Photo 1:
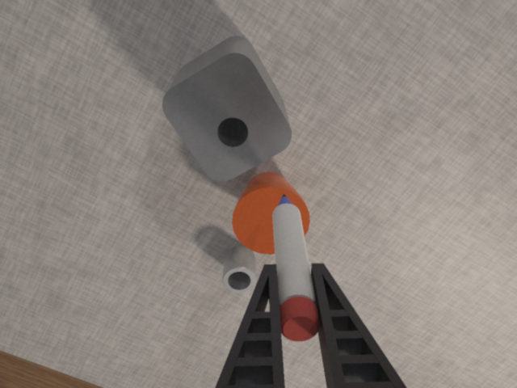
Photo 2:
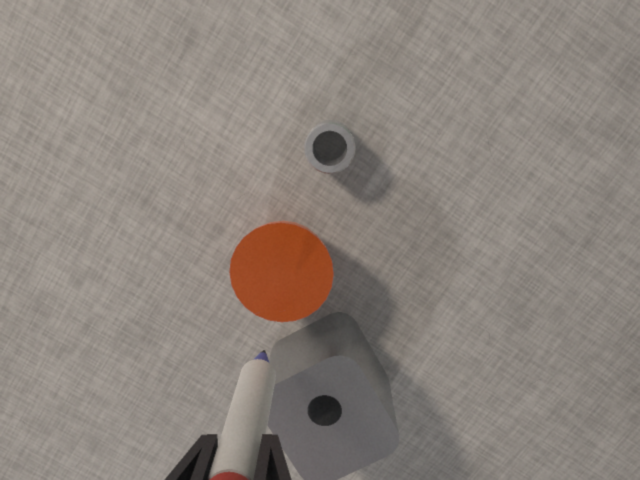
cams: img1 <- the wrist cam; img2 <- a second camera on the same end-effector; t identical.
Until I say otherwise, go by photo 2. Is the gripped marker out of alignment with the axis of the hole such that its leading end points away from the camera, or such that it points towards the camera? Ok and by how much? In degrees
0°

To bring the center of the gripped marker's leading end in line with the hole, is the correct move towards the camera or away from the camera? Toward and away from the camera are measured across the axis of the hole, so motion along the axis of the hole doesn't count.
Away

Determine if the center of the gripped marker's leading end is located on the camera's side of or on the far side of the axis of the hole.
Camera's side
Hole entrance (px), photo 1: (232, 132)
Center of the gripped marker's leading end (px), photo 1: (283, 195)
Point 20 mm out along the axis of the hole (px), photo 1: (231, 148)
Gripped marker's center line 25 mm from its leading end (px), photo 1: (287, 222)
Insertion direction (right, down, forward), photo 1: [-0.03, -0.47, 0.88]
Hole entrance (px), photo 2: (324, 410)
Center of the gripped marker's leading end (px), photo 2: (263, 351)
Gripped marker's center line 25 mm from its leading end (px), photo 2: (256, 383)
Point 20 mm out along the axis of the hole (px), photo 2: (323, 440)
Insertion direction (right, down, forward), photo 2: [0.02, -0.26, 0.97]
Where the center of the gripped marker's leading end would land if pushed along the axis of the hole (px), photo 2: (266, 343)
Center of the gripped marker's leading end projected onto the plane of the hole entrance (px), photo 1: (282, 188)

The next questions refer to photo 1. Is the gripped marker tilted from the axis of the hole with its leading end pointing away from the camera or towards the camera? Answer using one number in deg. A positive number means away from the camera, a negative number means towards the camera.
0

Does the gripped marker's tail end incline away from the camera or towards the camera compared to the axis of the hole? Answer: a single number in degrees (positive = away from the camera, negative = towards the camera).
0
